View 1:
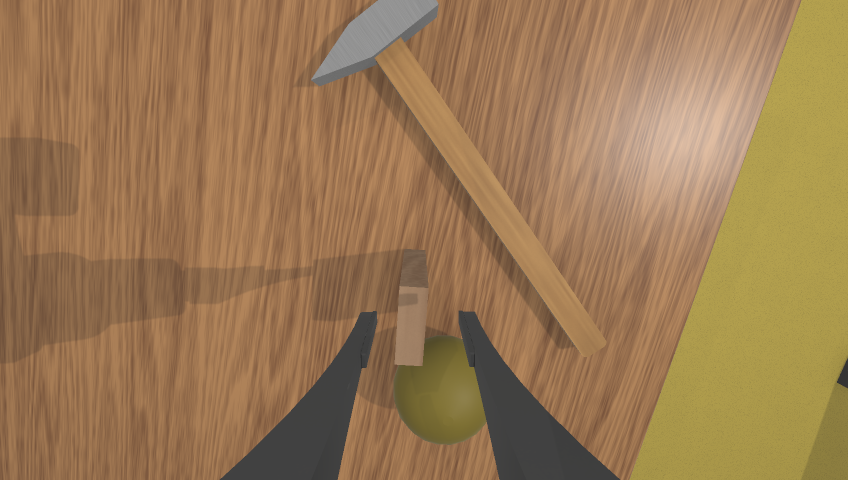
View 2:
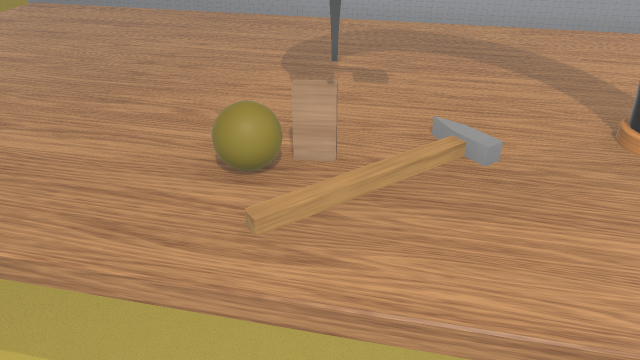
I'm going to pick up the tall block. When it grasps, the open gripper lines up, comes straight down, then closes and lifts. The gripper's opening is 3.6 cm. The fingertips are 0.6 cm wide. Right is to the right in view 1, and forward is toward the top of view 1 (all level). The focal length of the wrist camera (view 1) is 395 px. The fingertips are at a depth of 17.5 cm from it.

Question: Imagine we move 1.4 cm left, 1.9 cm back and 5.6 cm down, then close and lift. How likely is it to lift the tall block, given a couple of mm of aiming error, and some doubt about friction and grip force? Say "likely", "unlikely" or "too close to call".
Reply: too close to call

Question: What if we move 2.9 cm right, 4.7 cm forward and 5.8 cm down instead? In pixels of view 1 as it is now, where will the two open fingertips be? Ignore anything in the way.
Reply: (437, 196) and (501, 196)

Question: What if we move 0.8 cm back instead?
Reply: (377, 333) and (457, 332)
